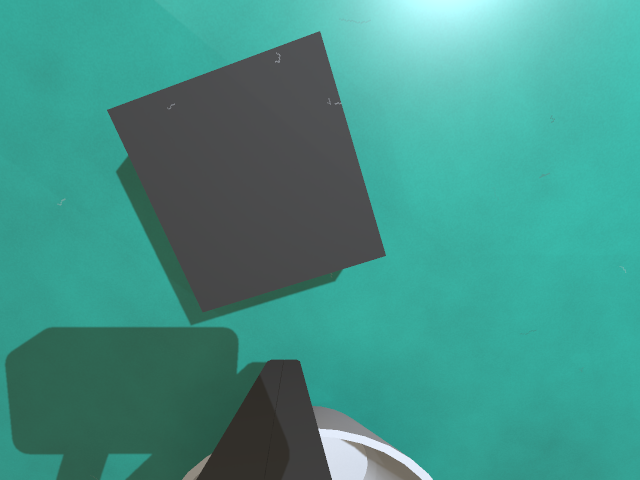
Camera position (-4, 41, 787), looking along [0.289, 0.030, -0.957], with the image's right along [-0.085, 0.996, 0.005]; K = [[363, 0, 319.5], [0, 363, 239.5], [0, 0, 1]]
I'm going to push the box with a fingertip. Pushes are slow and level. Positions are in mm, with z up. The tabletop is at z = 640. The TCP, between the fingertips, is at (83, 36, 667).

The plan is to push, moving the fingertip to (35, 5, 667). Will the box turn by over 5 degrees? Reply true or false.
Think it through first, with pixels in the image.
The push goes from (284, 363) to (202, 240).
In the image, it goes mostly up.
The center of mass is at (263, 179). Projected to the push's height, it's at (259, 183).
The push's line passes left of the center of mass.
Pushing up, left of the center of mass, turns it clockwise.
Answer: true
